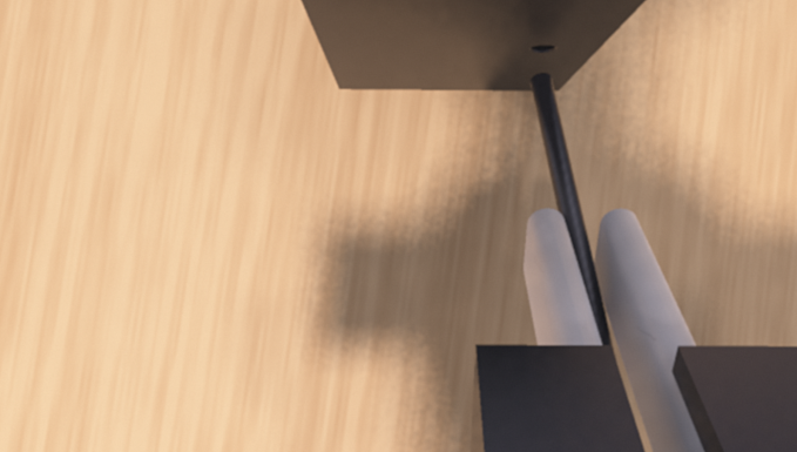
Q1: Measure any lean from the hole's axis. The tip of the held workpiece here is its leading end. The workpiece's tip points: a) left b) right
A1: a

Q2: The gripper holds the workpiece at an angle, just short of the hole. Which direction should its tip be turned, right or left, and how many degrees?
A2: Right, 11 degrees

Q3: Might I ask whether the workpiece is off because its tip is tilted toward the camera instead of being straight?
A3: No

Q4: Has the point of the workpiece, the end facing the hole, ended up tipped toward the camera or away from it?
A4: Away from it

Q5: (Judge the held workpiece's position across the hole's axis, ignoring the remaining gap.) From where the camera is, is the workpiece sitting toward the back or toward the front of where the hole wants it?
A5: back

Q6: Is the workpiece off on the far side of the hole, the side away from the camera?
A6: Yes

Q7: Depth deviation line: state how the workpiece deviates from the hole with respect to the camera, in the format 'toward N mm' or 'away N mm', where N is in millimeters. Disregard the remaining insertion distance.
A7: away 3.6 mm
